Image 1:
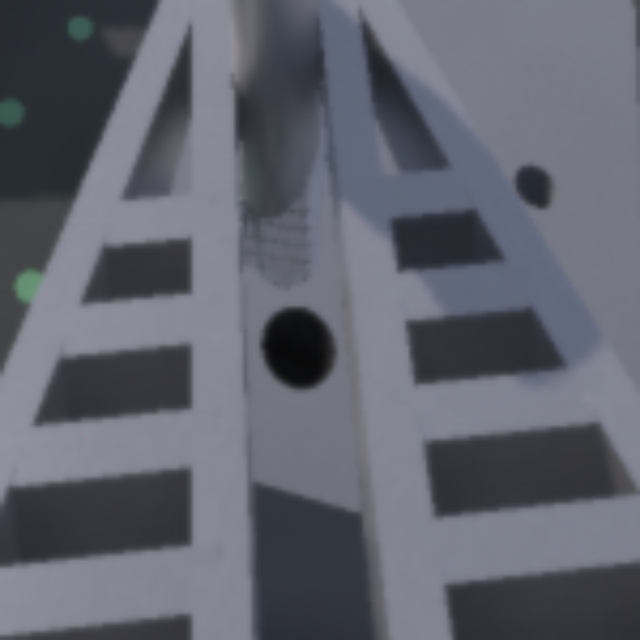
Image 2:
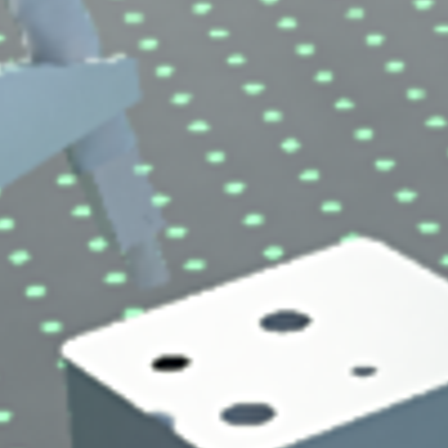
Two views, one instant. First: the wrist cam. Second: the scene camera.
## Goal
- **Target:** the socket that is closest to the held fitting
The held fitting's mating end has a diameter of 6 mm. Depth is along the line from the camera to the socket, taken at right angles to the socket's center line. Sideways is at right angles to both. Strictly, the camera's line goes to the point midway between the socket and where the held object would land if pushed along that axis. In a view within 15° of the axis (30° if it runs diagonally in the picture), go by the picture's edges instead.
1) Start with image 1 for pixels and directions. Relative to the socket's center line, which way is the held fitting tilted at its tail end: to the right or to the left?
Left
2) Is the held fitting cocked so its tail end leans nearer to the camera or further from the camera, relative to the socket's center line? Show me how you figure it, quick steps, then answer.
Tip at [285, 252]
30 mm back along its center line: [279, 99]
If it were straight, that would be at [366, 53]
The difference has a component of 73.0 px nearer to the camera
At about 10.71 px/mm, that's 73.0 / 10.71 = 6.8 mm
Its tail end leans asin(6.8 / 30) = 13° that way, so its tip points further from the camera
Final answer: Nearer
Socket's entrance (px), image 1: [298, 347]
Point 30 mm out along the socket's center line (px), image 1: [376, 166]
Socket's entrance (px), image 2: [170, 363]
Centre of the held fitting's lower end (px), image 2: [152, 281]
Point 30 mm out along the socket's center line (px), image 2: [158, 201]
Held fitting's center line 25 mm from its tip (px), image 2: [101, 148]
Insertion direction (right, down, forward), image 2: [0.04, 0.88, 0.47]
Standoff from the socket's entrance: 13.5 mm
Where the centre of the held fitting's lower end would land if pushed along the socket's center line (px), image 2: [158, 353]
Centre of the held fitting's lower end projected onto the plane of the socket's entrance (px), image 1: [254, 329]
